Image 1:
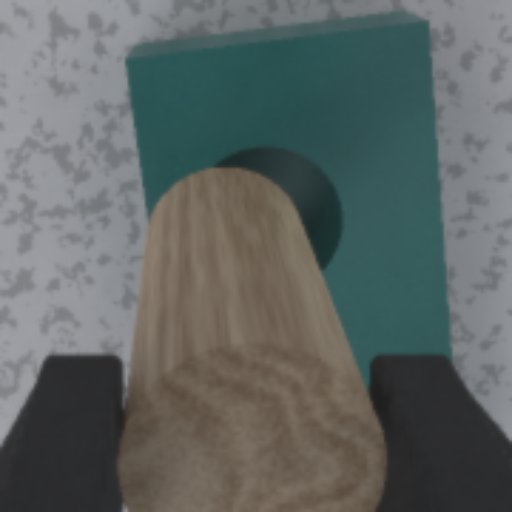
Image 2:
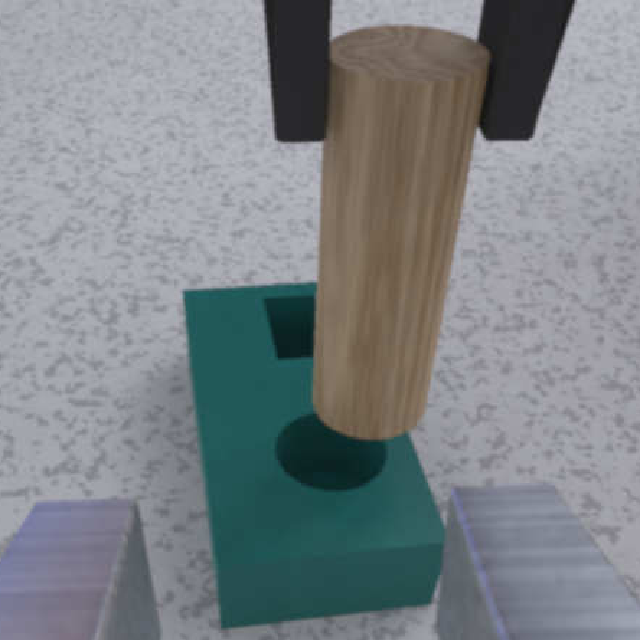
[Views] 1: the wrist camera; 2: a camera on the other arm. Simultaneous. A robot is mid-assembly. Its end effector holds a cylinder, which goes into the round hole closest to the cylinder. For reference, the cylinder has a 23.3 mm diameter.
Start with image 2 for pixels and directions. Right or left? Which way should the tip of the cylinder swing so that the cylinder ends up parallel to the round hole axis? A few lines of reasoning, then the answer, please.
Tip at (369, 400)
50 mm back along its center line: (395, 158)
If it were straight, that would be at (405, 160)
The difference has a component of 9.5 px left
At about 6.36 px/mm, that's 9.5 / 6.36 = 1.5 mm
Its tail end leans asin(1.5 / 50) = 2° that way, so its tip points right
Answer: Left
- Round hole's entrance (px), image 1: (265, 222)
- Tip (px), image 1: (224, 244)
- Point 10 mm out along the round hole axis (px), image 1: (268, 240)
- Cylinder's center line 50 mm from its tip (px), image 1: (242, 391)
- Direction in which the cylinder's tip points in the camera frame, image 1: [0.00, -0.27, 0.96]
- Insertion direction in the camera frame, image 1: [0.03, -0.25, 0.97]
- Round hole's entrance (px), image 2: (331, 449)
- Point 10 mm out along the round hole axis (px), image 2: (334, 416)
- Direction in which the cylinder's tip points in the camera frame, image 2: [-0.01, 0.66, 0.75]
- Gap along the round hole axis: 15.1 mm
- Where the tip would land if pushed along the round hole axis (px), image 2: (361, 452)
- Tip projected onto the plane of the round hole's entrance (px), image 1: (223, 217)
